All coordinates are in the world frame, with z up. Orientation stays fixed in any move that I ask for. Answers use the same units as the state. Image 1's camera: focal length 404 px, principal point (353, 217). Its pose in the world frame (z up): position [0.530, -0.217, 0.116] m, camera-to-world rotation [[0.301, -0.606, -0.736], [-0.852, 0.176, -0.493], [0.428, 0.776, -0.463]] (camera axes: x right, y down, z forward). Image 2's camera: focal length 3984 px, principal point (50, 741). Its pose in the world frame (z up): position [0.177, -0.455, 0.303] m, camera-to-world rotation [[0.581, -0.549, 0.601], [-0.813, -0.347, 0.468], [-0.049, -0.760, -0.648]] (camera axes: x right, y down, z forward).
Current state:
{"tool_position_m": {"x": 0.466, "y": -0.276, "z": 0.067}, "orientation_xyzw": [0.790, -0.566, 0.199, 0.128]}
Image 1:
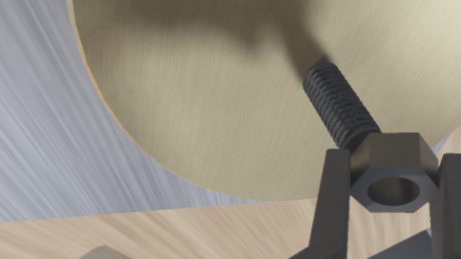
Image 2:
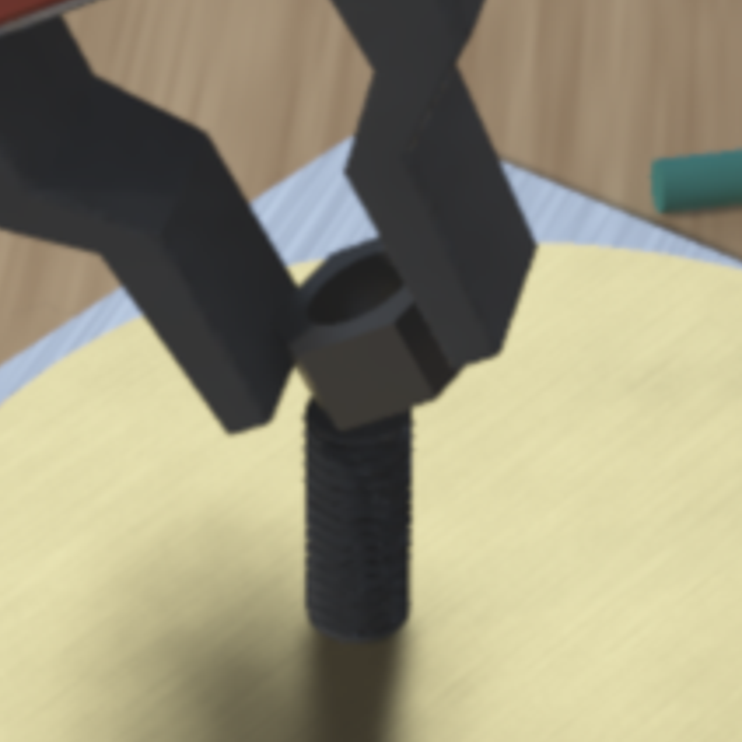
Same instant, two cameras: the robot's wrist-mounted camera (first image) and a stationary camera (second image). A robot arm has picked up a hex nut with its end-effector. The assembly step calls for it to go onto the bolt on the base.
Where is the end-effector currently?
{"x": 0.466, "y": -0.276, "z": 0.067}
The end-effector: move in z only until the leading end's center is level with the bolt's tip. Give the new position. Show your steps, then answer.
Now at {"x": 0.466, "y": -0.276, "z": 0.067}
Move by {"x": 0.000, "y": 0.000, "z": -0.006}
x: 0.466 + 0.000 = 0.466
y: -0.276 + 0.000 = -0.276
z: 0.067 - 0.006 = 0.061
=> {"x": 0.466, "y": -0.276, "z": 0.061}
